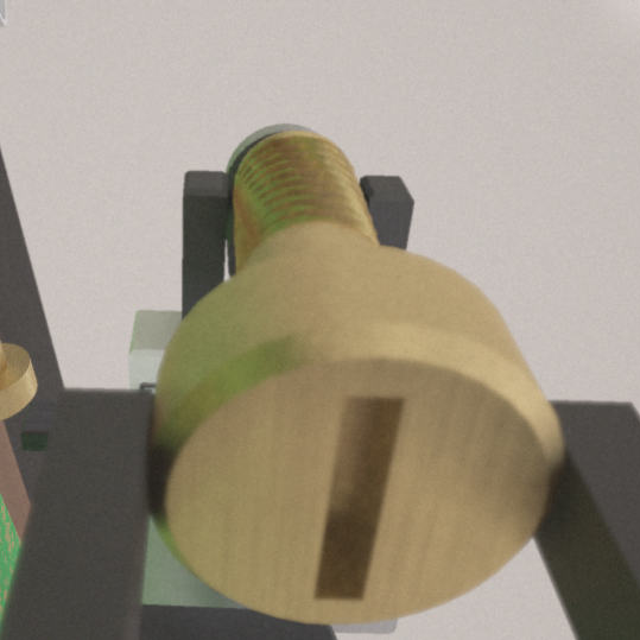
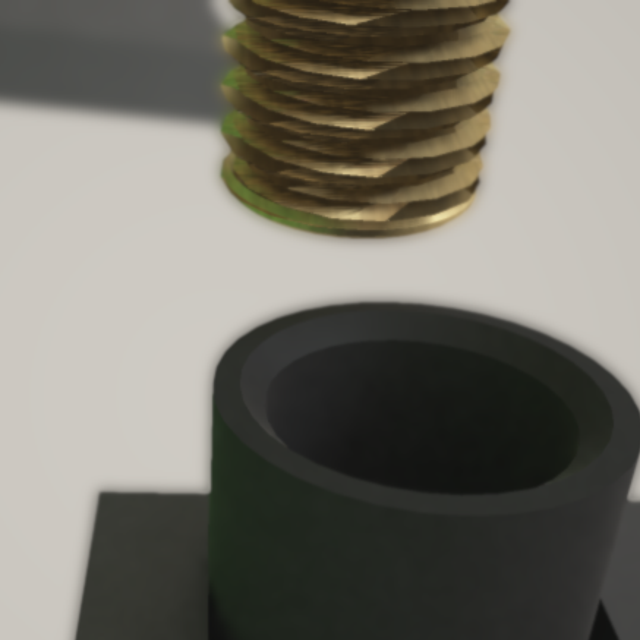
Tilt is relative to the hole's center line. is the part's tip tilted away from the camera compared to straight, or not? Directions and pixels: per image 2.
yes
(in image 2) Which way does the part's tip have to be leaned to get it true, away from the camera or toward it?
Toward
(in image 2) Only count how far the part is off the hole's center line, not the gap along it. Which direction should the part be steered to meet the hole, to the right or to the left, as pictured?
It should be steered to the right.
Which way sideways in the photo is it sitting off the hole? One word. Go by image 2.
left
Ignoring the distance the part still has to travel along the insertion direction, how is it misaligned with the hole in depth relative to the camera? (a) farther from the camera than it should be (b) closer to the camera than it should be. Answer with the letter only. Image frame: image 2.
a
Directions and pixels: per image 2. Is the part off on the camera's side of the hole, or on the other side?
the other side
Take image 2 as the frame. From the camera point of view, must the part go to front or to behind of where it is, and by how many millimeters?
To front, 15.8 mm
